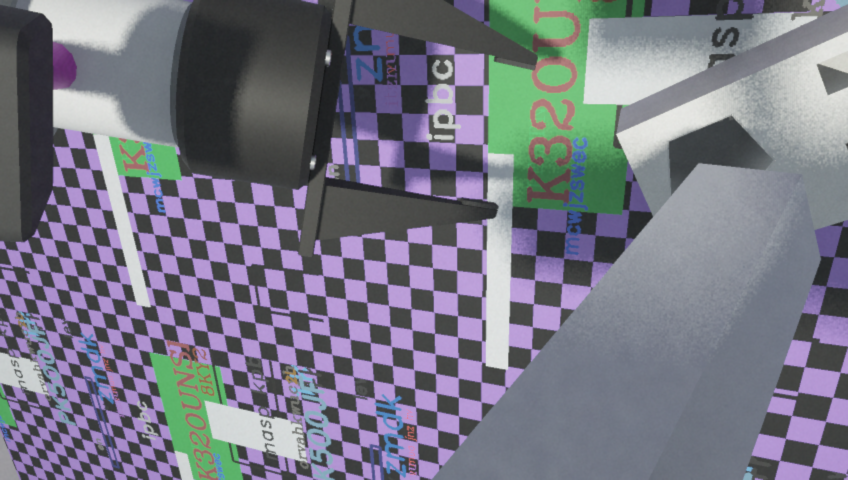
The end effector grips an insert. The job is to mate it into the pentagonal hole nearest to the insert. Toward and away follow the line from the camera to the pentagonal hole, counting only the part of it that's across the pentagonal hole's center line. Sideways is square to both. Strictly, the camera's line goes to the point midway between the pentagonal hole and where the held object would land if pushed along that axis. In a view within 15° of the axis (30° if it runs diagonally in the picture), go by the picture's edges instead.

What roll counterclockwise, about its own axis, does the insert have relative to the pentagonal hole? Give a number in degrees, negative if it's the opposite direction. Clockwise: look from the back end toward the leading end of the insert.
-25

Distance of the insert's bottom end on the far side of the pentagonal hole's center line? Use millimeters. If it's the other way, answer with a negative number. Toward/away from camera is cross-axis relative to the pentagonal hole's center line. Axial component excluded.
-5.5

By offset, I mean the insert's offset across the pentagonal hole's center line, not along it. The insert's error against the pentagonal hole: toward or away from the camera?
Toward

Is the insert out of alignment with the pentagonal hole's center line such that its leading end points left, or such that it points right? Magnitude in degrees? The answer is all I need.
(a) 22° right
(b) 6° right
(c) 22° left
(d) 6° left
a
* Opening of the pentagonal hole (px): (714, 166)
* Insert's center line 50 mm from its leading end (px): (680, 324)
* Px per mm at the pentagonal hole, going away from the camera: 2.4
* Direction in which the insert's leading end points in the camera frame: [0.62, -0.45, 0.64]
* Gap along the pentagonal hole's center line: 79.8 mm
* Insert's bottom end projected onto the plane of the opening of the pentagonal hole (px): (709, 153)
